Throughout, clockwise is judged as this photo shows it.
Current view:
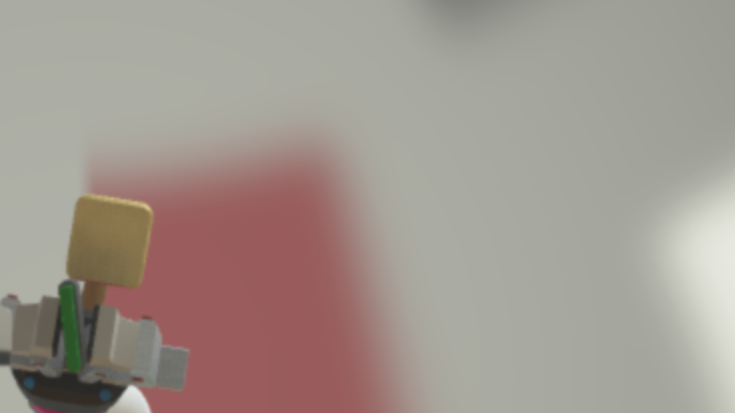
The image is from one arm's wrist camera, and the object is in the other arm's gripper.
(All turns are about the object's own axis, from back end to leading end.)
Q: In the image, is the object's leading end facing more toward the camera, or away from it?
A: toward
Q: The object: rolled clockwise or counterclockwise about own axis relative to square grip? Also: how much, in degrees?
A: 15° counterclockwise
